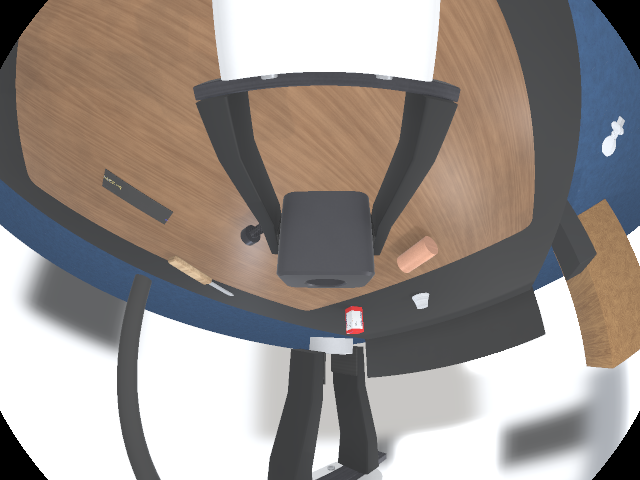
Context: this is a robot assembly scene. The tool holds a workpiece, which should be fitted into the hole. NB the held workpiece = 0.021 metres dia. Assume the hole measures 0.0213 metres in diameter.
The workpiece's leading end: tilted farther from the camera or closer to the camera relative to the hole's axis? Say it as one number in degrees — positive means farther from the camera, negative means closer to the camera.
+4
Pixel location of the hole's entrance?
(325, 283)
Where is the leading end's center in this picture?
(331, 338)
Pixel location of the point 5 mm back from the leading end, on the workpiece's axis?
(331, 348)
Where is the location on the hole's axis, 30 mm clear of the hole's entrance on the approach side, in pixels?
(324, 340)
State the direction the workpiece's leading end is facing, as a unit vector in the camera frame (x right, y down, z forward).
[0.06, -0.90, 0.44]
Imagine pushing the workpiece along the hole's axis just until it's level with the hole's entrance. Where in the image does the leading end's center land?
(332, 281)
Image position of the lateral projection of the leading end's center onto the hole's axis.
(324, 337)
